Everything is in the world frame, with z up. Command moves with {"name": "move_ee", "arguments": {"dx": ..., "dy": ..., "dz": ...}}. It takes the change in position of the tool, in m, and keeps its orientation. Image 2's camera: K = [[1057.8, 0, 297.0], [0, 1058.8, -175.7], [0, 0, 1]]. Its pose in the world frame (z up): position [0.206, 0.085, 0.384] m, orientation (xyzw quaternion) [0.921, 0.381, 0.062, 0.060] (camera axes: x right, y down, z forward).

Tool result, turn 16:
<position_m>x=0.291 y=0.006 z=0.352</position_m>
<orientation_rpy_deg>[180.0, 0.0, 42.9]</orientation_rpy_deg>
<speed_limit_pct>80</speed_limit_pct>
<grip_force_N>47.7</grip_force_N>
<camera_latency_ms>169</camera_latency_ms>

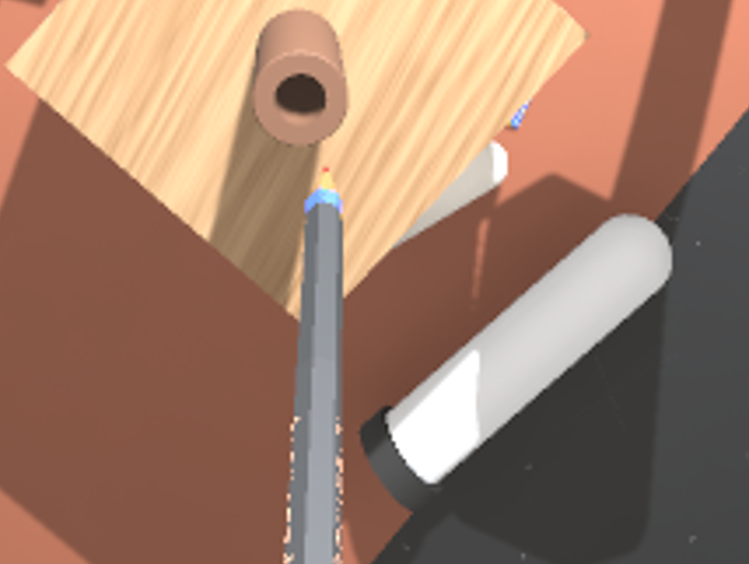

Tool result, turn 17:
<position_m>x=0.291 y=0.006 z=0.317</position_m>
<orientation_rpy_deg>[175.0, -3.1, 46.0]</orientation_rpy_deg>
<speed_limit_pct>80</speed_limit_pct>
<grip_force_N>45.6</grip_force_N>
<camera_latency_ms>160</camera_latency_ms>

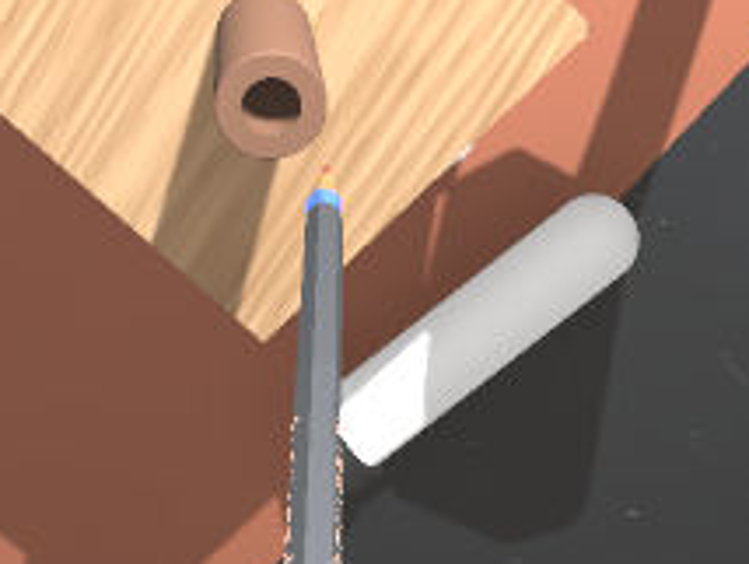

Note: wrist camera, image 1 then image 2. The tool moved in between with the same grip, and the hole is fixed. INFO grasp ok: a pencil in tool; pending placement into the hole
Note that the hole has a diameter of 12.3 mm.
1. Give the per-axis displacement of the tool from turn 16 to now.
x=0.000 y=0.000 z=-0.035

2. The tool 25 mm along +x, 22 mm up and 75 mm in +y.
{"name": "move_ee", "arguments": {"dx": 0.025, "dy": 0.075, "dz": 0.022}}

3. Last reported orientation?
[175.0, -3.1, 46.0]
